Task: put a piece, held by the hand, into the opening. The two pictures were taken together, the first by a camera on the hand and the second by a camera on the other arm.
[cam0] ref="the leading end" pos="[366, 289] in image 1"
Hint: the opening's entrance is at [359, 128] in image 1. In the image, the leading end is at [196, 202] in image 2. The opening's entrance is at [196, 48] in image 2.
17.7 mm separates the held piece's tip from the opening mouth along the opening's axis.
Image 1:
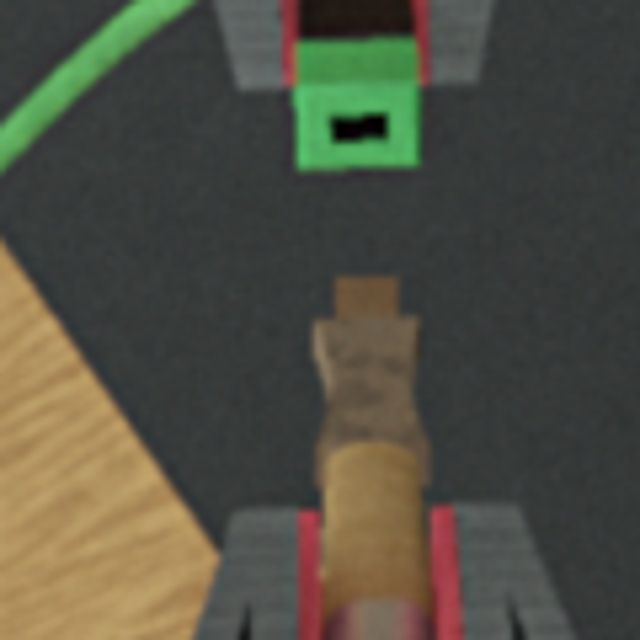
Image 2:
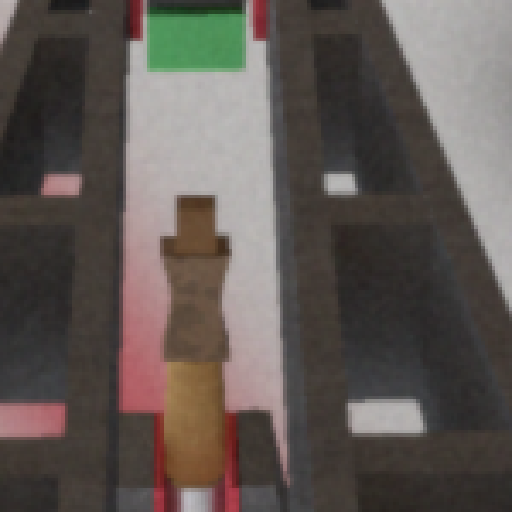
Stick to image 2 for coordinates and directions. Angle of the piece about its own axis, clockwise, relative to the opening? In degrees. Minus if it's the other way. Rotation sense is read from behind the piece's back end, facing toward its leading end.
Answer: 0.6
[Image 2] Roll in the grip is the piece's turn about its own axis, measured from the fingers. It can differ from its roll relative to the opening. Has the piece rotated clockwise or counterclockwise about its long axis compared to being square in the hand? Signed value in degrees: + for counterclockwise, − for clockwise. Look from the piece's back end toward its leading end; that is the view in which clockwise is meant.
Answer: 0.0
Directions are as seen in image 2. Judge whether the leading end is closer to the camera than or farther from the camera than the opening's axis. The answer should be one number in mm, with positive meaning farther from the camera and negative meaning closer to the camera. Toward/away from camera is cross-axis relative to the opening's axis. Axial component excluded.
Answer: 1
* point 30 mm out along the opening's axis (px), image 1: [369, 394]
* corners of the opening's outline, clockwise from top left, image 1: [328, 114], [389, 112], [390, 141], [329, 143]
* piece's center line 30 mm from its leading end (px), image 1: [378, 609]
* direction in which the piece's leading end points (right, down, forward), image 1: [-0.01, -0.50, 0.87]
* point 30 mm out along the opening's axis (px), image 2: [195, 314]
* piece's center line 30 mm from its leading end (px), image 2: [195, 444]
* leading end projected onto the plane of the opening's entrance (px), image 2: [196, 40]
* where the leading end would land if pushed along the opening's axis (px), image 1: [360, 141]
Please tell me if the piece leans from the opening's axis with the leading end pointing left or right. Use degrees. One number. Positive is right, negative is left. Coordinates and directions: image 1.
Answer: 0.0
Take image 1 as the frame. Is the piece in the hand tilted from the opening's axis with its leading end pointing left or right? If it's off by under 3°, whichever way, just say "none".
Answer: none
